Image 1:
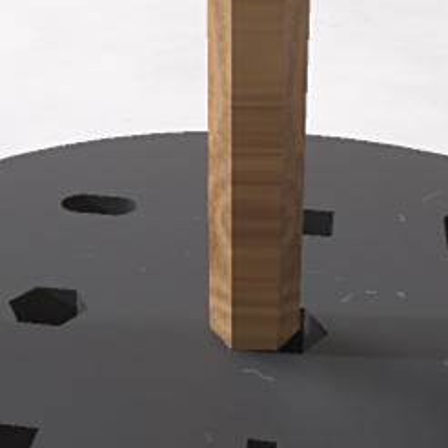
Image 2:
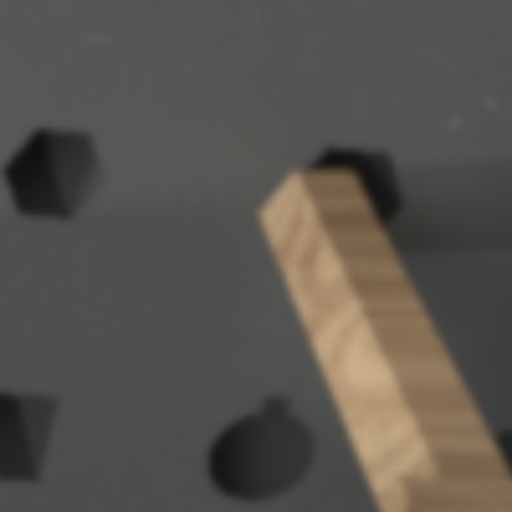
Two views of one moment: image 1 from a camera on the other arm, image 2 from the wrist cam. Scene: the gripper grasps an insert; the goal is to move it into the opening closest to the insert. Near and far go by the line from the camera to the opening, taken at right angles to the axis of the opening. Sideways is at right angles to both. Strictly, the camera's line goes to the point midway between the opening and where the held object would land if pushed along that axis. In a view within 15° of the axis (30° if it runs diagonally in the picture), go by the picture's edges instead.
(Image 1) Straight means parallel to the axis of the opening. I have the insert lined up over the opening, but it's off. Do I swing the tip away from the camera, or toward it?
Toward the camera.
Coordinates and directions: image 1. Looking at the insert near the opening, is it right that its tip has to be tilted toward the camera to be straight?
Yes
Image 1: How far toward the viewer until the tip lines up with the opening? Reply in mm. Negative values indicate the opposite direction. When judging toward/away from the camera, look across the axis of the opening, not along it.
-1
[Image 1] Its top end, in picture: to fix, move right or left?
right
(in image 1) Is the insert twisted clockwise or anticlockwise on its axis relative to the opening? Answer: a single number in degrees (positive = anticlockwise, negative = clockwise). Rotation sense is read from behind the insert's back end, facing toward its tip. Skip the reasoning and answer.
5
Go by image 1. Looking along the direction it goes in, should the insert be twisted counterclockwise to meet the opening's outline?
No.
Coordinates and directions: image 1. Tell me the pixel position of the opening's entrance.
[277, 328]
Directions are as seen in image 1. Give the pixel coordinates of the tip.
[254, 329]
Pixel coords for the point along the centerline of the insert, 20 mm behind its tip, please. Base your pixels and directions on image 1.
[256, 183]
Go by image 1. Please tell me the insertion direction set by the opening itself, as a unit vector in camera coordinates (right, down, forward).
[-0.01, 0.90, 0.43]
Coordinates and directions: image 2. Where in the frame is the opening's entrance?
[343, 201]
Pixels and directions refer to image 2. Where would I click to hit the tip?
[312, 213]
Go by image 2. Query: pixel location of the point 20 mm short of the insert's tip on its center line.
[361, 318]
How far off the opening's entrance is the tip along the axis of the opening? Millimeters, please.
0 mm
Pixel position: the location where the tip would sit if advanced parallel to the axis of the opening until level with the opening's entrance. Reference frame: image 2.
[311, 212]
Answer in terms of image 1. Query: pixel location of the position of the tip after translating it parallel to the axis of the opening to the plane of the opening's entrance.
[254, 332]
